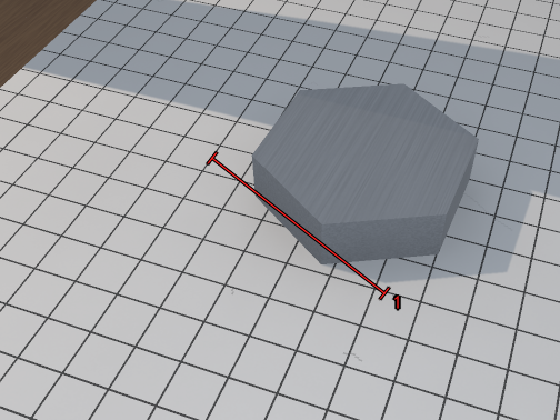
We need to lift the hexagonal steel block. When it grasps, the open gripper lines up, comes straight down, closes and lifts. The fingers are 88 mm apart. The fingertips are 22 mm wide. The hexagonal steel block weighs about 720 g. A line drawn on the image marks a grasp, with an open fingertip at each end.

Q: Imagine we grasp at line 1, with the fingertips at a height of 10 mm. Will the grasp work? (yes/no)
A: no
